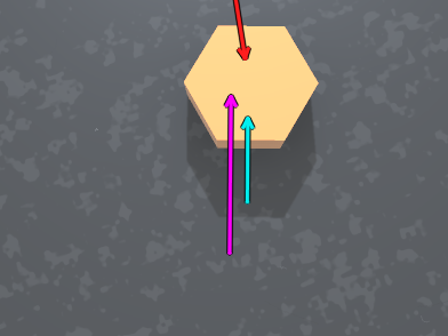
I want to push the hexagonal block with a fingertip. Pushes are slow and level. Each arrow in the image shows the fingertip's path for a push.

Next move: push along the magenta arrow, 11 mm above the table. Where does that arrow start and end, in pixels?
From [229, 253] to [231, 96]

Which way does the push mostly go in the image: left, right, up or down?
up

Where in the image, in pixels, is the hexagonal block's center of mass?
[250, 89]

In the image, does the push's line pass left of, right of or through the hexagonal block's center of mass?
Left of it

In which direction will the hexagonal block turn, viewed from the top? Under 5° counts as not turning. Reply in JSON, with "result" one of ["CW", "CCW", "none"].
{"result": "CW"}
